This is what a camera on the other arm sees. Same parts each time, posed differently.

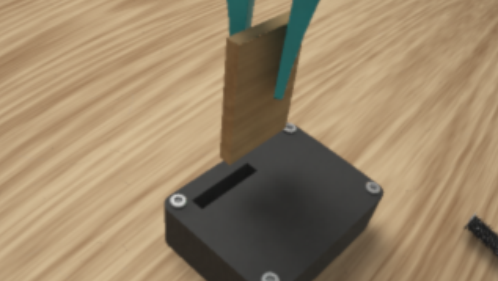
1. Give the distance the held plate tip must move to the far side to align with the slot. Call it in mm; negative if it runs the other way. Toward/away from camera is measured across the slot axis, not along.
-8
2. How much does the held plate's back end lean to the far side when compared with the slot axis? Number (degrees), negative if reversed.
-2.5
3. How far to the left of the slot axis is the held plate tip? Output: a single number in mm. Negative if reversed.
-9
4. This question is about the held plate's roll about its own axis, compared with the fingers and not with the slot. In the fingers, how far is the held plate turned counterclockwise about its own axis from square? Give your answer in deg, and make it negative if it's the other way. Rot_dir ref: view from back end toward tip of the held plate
-31.2
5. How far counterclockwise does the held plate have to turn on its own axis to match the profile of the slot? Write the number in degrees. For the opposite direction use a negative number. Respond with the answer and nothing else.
0.9
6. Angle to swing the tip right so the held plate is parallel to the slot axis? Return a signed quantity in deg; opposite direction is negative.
-2.0
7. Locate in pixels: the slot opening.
[225, 184]

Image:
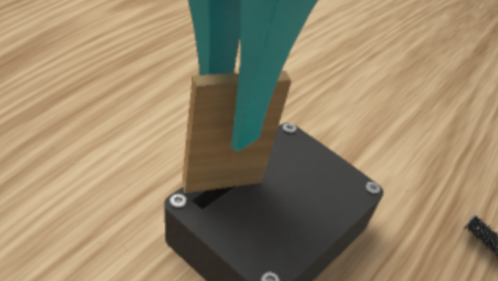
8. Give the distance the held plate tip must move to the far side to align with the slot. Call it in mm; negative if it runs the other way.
2
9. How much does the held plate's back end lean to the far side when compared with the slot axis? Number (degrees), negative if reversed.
-2.2
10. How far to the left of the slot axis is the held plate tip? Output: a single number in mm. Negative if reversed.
2
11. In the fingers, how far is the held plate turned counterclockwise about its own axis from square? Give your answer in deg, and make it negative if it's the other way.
-29.1
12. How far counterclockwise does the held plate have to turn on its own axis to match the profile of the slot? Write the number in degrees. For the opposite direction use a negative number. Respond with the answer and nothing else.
29.1
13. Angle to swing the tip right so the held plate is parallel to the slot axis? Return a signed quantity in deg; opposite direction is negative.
2.7
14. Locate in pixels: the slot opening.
[225, 184]

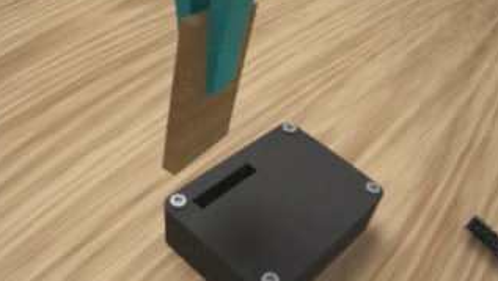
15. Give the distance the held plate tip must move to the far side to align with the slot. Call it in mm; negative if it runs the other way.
11
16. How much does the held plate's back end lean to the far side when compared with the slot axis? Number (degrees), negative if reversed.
5.9
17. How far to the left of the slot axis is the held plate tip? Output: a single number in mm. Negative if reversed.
12
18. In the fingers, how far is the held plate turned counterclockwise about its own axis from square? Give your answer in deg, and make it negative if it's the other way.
0.1
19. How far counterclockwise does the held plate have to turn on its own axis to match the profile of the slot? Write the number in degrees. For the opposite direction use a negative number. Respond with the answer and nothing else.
-11.1
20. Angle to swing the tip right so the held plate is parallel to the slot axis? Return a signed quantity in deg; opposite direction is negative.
4.9
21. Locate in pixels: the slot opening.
[225, 184]

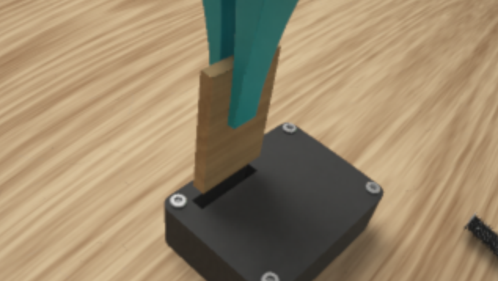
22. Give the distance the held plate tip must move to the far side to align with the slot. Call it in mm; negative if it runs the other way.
0
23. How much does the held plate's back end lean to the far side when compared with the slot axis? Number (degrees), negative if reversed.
0.0
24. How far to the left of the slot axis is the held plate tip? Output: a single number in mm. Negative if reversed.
0
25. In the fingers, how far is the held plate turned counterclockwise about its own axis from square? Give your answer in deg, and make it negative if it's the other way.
0.0
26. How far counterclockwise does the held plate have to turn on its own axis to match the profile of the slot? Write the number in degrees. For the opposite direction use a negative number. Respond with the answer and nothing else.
0.0
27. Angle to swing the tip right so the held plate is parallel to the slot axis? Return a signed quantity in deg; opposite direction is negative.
0.0
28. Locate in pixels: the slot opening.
[225, 184]

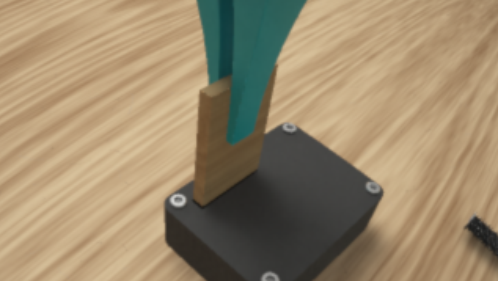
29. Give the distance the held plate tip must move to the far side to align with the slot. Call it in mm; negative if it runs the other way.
0
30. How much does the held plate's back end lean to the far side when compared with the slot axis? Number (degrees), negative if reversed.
-0.1
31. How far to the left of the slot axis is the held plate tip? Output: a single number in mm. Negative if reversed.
0
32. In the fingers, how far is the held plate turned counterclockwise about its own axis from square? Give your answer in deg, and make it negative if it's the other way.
0.0
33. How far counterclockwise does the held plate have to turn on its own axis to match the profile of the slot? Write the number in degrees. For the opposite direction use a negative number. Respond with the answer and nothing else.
0.0
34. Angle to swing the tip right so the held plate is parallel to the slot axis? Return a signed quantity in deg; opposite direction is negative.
-0.1
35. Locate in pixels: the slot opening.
[225, 184]

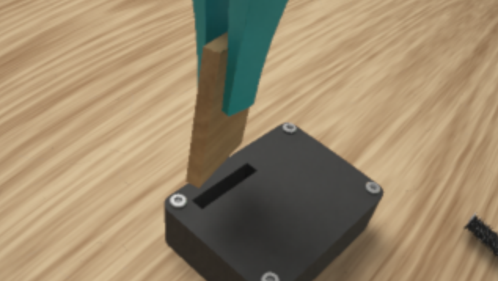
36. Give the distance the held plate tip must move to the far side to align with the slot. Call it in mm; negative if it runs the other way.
7
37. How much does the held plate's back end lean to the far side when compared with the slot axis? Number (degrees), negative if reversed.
3.9
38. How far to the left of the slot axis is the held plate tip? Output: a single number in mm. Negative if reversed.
5
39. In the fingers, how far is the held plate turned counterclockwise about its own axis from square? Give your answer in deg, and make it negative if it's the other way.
20.3
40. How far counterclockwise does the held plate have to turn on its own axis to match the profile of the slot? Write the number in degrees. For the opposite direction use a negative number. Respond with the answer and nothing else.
-14.9
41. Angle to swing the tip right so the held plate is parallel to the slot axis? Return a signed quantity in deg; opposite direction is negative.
3.1
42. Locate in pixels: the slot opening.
[225, 184]

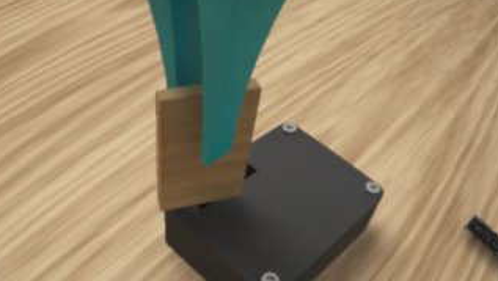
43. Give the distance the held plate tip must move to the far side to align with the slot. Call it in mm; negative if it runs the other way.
13
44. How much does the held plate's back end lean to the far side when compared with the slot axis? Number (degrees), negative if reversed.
-1.3
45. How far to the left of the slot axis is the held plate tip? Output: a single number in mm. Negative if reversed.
10
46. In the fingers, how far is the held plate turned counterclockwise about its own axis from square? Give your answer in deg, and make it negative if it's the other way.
-26.5
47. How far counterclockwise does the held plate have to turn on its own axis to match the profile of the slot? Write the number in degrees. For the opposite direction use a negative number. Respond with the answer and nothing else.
26.5
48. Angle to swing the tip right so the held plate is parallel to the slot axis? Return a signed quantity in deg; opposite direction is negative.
0.8
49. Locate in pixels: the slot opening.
[225, 184]
